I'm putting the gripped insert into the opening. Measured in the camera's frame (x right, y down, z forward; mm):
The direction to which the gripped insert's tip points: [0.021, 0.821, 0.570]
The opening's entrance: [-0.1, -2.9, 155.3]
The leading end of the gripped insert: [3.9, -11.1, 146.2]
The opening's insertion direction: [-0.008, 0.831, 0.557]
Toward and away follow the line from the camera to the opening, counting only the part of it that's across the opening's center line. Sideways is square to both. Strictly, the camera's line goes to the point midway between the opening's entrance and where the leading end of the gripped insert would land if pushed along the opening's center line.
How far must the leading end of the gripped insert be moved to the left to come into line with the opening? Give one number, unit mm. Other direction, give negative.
4
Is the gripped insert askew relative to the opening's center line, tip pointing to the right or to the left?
right
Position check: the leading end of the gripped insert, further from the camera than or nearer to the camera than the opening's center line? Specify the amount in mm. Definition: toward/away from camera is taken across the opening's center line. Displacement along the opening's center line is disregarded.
nearer, 3 mm
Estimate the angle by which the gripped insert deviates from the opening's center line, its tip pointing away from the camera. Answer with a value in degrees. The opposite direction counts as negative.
1
